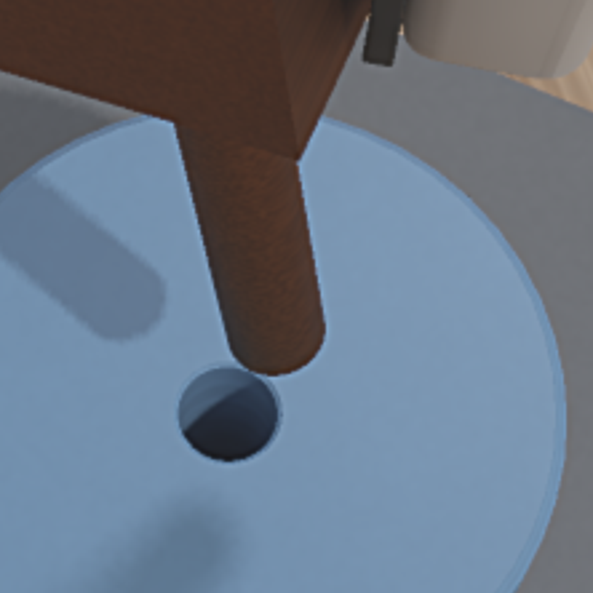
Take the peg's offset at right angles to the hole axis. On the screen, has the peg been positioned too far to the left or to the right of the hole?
It has been positioned too far to the right.

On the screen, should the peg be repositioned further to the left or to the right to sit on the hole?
It should be repositioned further to the left.

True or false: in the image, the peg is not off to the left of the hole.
True

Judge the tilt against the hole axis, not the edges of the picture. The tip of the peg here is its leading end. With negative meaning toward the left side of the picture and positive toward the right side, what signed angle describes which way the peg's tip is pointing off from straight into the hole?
+9.5°

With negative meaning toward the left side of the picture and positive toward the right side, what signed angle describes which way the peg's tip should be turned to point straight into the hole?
-9.5°

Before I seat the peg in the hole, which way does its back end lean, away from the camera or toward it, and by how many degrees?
Away from the camera, by 5.0 degrees.

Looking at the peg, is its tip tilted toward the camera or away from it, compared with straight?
toward

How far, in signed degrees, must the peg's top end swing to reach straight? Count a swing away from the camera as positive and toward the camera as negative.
-5.0°
